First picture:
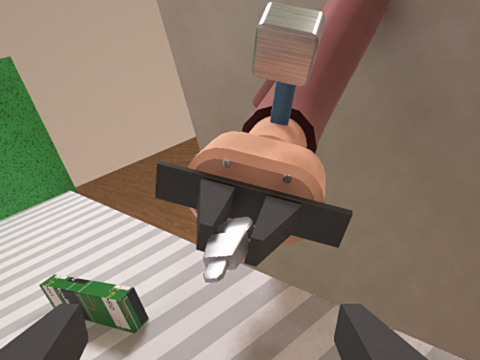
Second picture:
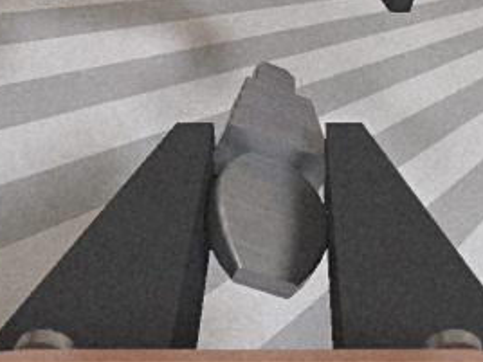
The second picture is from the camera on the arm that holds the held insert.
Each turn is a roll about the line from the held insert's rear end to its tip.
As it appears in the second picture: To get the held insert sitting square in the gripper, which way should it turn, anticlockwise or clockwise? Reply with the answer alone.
Anticlockwise

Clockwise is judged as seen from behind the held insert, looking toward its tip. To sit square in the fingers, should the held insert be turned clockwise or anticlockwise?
Anticlockwise

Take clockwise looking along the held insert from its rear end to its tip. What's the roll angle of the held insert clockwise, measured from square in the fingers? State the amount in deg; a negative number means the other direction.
25
